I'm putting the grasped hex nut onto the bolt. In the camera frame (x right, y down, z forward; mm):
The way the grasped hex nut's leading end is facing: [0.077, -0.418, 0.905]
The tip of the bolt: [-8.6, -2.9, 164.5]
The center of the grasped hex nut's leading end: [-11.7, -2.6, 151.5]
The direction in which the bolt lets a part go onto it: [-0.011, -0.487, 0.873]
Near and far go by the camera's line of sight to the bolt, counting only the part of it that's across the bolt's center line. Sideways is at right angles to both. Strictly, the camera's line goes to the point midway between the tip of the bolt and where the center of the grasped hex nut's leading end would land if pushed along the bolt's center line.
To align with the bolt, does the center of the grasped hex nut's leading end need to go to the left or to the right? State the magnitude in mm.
right, 3.9 mm
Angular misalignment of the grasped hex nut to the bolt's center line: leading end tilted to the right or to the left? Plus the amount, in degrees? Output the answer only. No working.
right, 5 degrees
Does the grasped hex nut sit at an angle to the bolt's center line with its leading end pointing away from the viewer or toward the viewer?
away
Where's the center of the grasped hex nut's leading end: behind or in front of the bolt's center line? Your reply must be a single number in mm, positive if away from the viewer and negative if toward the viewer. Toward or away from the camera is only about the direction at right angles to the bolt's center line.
-5.7
